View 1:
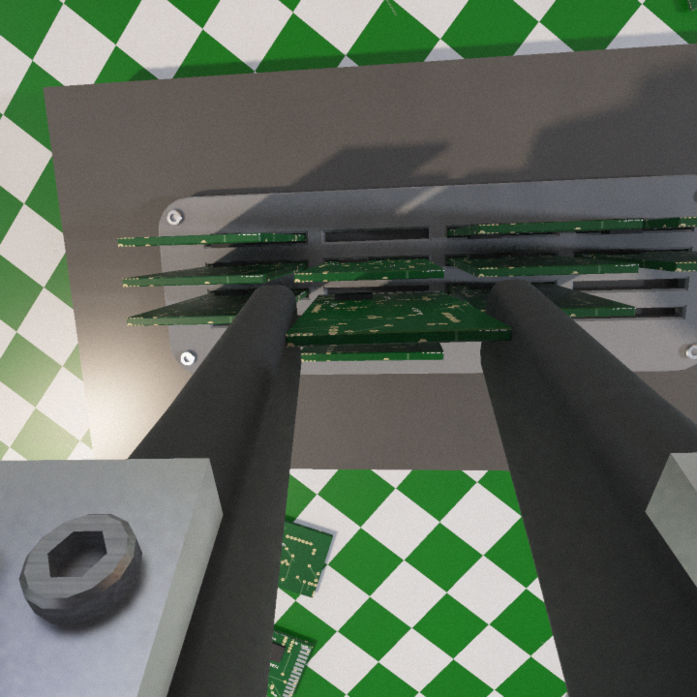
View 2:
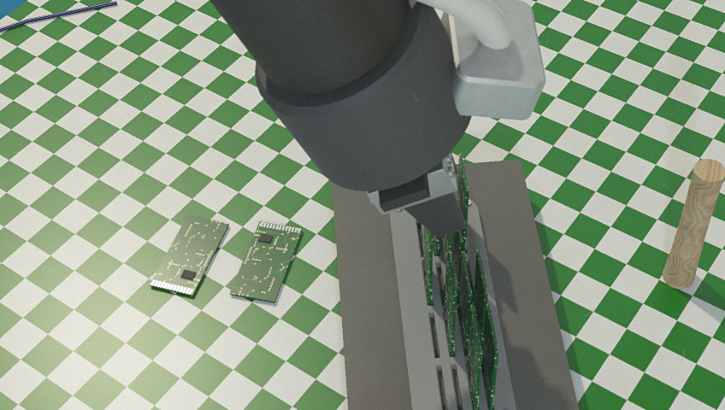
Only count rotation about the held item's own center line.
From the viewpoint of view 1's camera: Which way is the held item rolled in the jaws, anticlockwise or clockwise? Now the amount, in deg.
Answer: Anticlockwise, 1°

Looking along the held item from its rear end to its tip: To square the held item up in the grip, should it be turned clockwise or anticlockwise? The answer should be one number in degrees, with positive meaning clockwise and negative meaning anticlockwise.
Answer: 1
